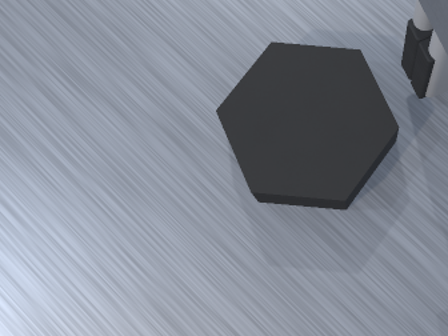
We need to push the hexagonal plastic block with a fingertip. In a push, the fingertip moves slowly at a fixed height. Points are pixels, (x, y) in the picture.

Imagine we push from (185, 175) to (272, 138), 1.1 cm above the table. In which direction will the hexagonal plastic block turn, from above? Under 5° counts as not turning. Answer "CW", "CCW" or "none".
none
